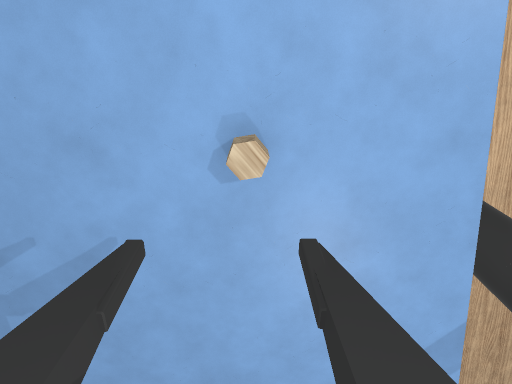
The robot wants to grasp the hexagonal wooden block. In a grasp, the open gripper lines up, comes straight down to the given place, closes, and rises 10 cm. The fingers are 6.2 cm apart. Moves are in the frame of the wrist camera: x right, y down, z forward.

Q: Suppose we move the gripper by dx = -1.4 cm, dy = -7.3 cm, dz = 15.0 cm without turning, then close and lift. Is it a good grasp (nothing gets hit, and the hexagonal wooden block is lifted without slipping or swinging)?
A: No.
